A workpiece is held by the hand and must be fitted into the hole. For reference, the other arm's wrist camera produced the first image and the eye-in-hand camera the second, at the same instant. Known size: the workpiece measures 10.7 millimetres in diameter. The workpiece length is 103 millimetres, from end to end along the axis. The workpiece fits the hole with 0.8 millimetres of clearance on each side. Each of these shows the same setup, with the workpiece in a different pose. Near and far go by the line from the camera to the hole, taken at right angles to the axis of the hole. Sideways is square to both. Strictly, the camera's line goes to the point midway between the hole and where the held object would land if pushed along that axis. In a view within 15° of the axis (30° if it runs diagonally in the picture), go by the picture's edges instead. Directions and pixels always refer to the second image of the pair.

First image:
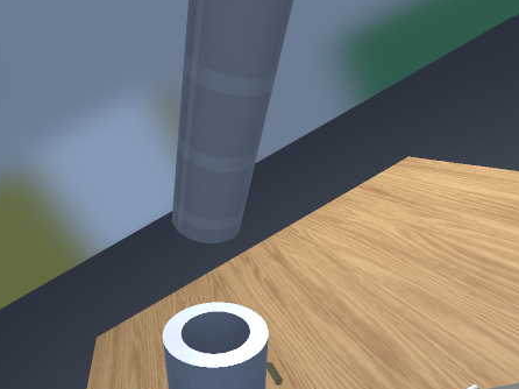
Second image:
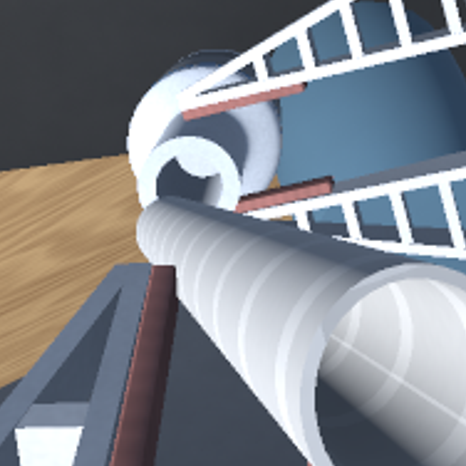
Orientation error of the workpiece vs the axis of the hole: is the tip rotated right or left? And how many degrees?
Left, 7°
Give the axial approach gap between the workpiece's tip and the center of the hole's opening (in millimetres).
20.7 mm

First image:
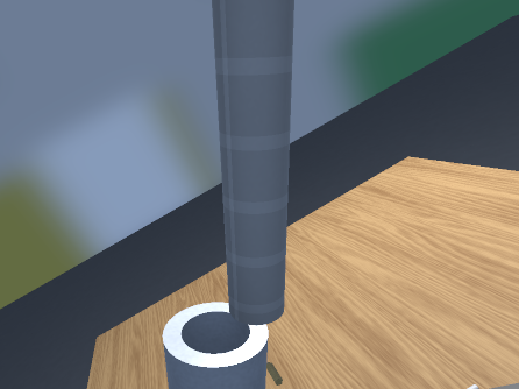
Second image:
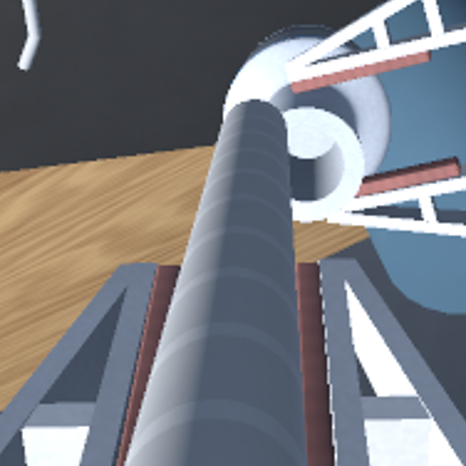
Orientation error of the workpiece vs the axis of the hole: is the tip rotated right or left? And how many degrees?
Left, 2°
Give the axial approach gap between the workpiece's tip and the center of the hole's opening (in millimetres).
0.4 mm

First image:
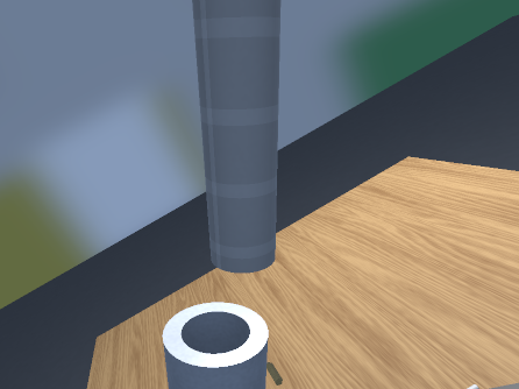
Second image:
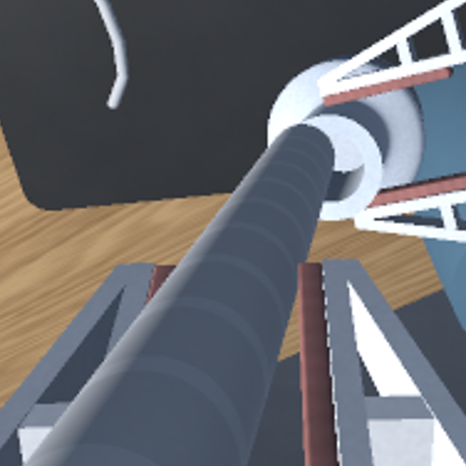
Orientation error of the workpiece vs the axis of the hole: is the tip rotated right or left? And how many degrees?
Left, 2°
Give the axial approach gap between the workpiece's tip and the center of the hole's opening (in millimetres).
13.9 mm
